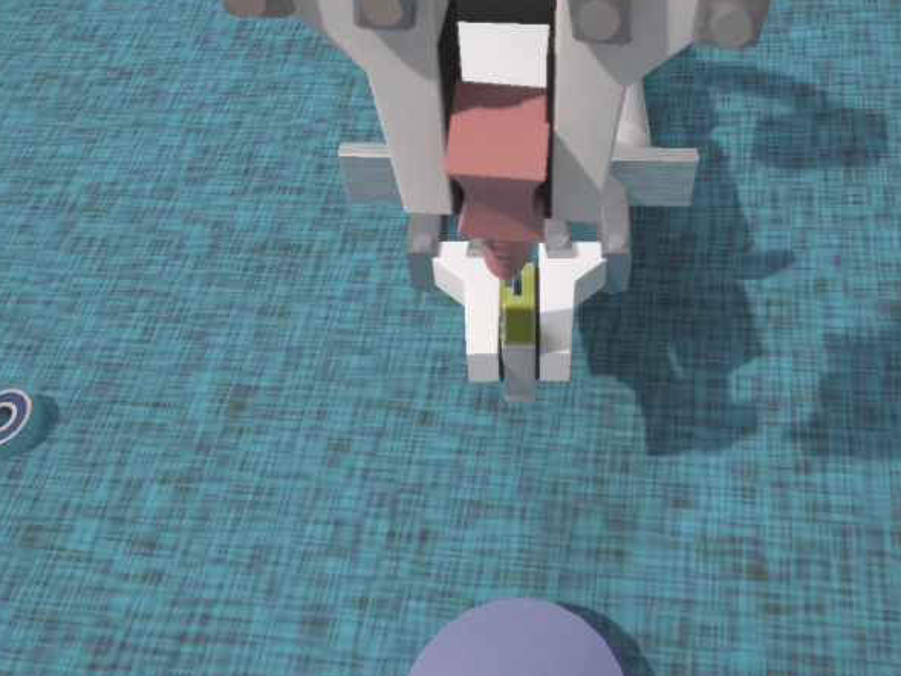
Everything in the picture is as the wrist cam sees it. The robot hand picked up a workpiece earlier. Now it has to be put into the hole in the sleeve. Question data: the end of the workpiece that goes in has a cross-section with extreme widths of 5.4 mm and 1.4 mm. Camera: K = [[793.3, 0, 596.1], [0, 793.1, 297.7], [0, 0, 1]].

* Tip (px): [510, 274]
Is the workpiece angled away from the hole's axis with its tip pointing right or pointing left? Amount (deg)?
Right, 1°
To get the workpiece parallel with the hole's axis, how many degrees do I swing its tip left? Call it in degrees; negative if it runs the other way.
1
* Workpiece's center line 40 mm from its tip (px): [502, 164]
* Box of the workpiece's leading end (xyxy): [505, 261, 515, 288]
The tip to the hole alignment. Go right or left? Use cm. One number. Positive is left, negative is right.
-0.14
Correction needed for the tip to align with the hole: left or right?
Right
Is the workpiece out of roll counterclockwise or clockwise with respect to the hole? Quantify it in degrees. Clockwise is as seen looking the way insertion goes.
Clockwise, 4°
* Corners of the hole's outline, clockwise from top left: [514, 273], [521, 273], [521, 296], [513, 296]
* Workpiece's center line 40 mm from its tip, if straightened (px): [503, 123]
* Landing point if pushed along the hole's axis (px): [512, 320]
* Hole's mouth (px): [517, 284]
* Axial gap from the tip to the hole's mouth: 1.75 cm
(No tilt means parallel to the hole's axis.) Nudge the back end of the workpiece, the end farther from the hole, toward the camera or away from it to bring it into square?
Away from it
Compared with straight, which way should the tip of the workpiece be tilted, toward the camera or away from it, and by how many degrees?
Toward the camera, 10°
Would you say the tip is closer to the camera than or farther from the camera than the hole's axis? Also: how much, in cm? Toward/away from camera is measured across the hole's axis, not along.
Closer, 0.87 cm
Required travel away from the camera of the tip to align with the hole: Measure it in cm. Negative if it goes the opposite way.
0.87
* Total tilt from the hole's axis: 10°
